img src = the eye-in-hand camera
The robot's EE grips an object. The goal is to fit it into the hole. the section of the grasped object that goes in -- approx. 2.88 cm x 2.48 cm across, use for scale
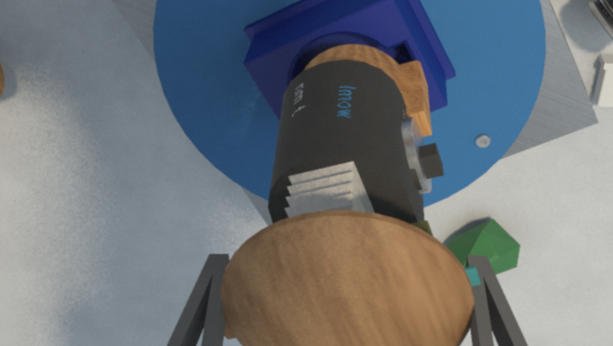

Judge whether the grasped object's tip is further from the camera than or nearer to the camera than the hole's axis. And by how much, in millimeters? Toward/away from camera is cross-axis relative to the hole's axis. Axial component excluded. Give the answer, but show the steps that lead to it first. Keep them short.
Tip at (353, 88), hole at (345, 85)
Gap along the axis ≈ 4.3 mm
Pushed straight in, it lands at (354, 79)
Its miss has a component of 7.2 px nearer to the camera
Scale that way ≈ 3.81 px/mm
Offset = 7.2 / 3.81 = 1.9 mm
So: Nearer, 1.9 mm

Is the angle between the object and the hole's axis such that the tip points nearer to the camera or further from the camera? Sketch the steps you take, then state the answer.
Tip at (353, 88)
50 mm back along its center line: (348, 247)
If it were straight, that would be at (336, 220)
The difference has a component of 25.7 px further from the camera
At about 4.4 px/mm, that's 25.7 / 4.4 = 5.8 mm
Its back end leans asin(5.8 / 50) = 7° that way, so its tip points nearer to the camera
So: Nearer

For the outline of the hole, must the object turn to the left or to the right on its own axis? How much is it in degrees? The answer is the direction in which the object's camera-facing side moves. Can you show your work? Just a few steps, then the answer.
Across its tip, its midline runs from (297, 102) to (411, 73)
Matched to the hole, that would run from (301, 110) to (408, 65)
So it's rolled about 10° to the right
So: Left, 10°

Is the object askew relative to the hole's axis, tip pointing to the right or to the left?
Left

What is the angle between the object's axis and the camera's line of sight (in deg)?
35°

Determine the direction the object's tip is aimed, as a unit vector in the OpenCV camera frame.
[0.04, -0.64, 0.77]

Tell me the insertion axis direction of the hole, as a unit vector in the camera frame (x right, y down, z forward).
[0.09, -0.54, 0.84]

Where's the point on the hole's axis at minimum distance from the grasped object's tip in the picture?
(344, 94)
